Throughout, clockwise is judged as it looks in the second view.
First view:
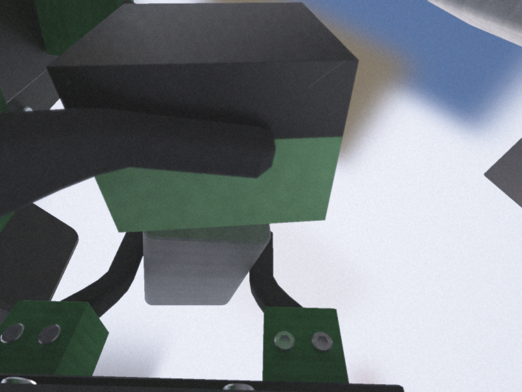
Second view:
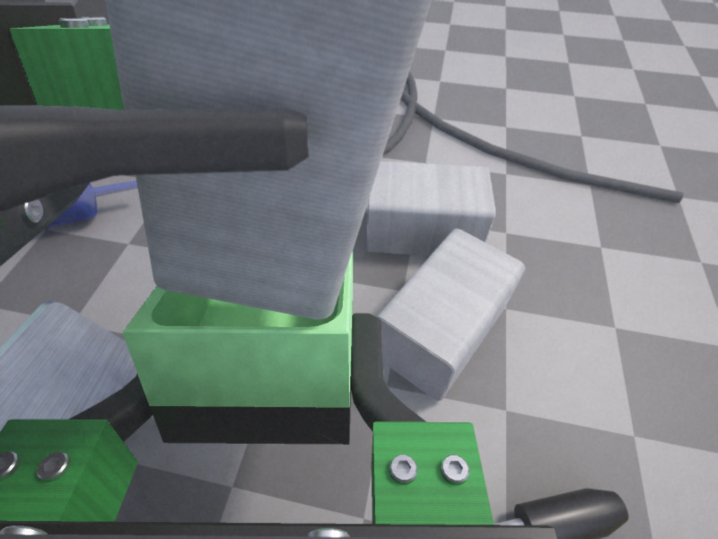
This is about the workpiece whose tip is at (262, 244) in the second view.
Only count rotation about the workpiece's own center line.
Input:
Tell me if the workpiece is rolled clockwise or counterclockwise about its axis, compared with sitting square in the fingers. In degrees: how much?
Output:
clockwise, 6°
